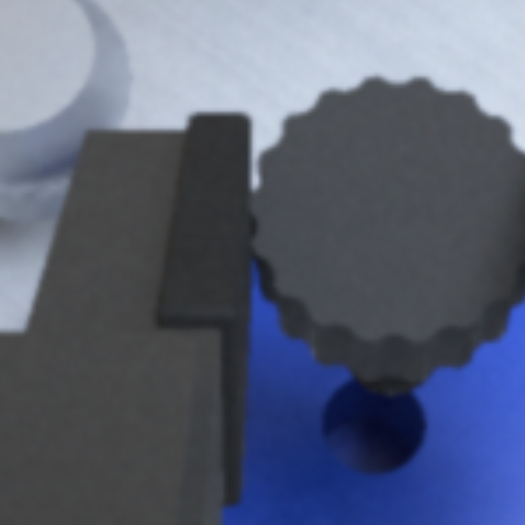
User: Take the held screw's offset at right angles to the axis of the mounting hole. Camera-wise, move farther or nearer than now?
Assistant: Nearer
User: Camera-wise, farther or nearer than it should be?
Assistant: Farther
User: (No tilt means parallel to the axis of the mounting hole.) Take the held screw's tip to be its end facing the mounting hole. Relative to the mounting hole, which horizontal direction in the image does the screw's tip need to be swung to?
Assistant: Left
